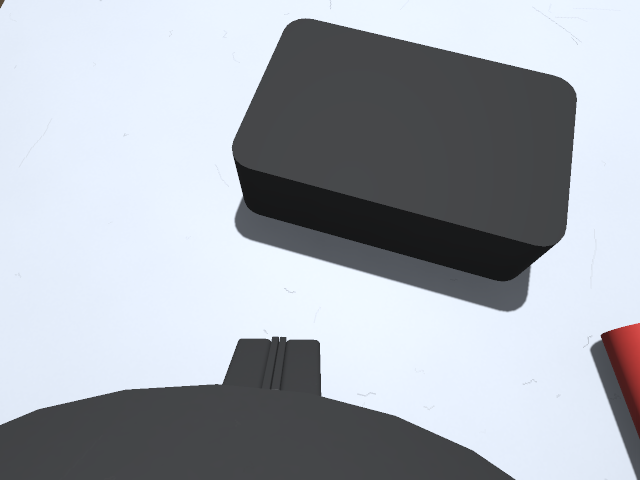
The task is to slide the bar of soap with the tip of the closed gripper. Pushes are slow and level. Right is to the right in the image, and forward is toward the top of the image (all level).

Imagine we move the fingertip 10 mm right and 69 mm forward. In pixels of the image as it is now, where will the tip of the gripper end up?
[325, 126]

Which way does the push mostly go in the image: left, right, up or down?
up

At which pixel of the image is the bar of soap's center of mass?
[402, 146]

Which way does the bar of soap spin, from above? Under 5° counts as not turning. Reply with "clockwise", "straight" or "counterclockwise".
clockwise

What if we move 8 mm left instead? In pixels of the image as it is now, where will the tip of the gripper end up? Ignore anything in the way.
[239, 387]

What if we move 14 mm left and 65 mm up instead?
[70, 293]
